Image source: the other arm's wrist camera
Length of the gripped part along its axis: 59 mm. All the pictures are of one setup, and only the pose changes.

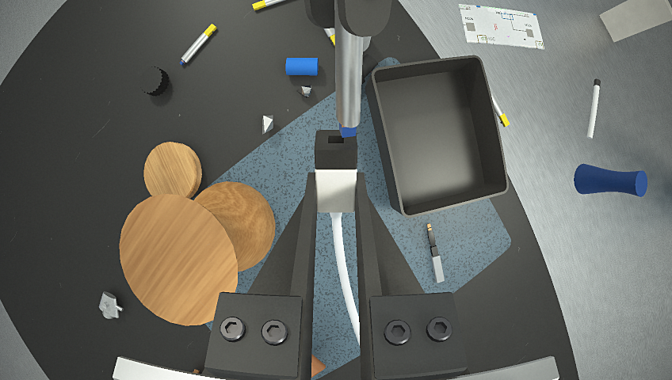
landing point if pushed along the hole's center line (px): (347, 139)

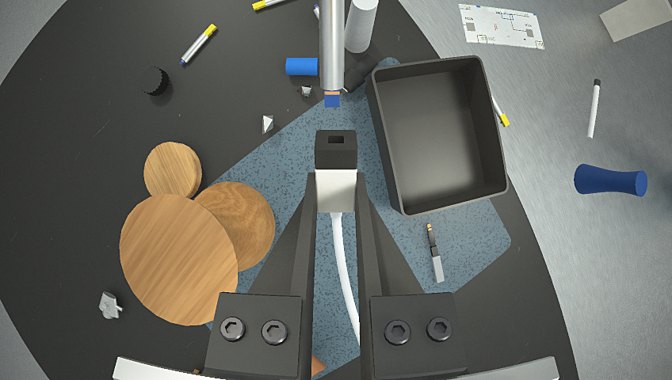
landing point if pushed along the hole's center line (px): (332, 139)

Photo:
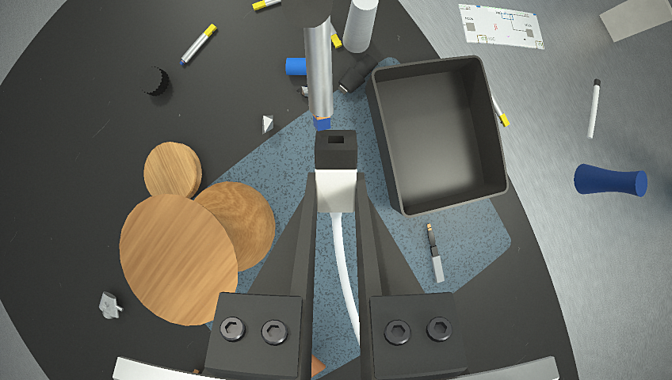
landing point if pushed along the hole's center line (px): (322, 134)

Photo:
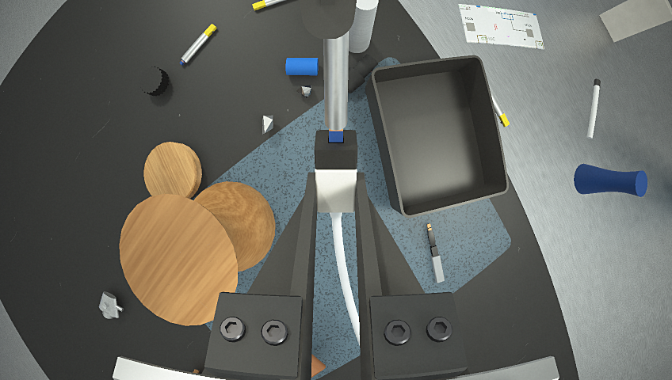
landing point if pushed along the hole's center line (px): (335, 139)
